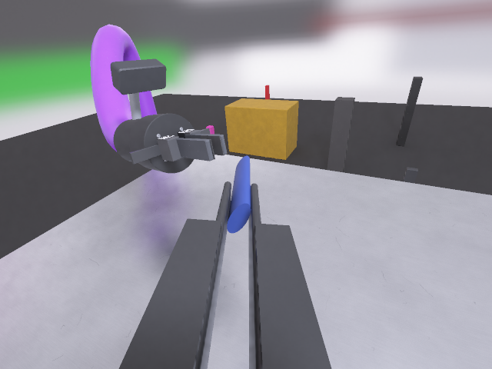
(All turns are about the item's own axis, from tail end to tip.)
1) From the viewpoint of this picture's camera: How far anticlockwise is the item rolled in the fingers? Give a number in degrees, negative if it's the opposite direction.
-24.8
